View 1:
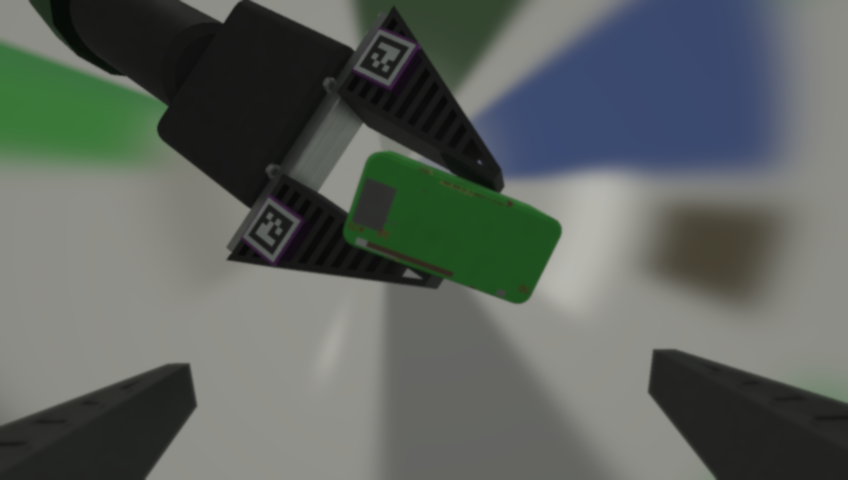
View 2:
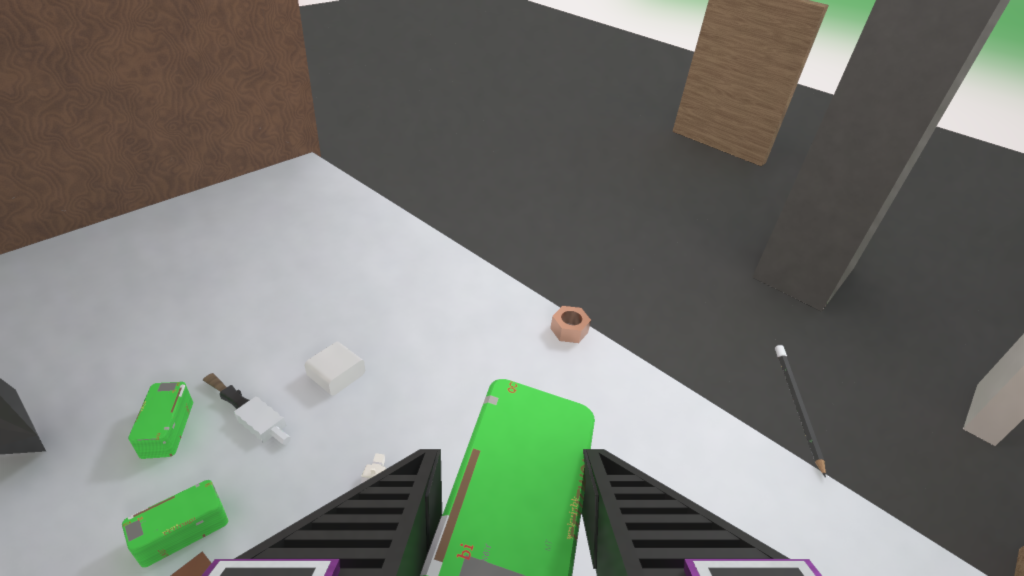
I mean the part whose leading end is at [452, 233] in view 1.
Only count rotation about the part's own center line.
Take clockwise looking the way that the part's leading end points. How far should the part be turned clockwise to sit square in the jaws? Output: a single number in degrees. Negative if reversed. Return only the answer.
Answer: -13
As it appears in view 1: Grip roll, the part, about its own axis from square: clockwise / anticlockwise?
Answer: anticlockwise
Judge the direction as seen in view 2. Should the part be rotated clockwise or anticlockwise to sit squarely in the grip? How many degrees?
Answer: 13° anticlockwise
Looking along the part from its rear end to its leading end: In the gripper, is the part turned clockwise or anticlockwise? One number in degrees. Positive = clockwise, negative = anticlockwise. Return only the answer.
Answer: +13
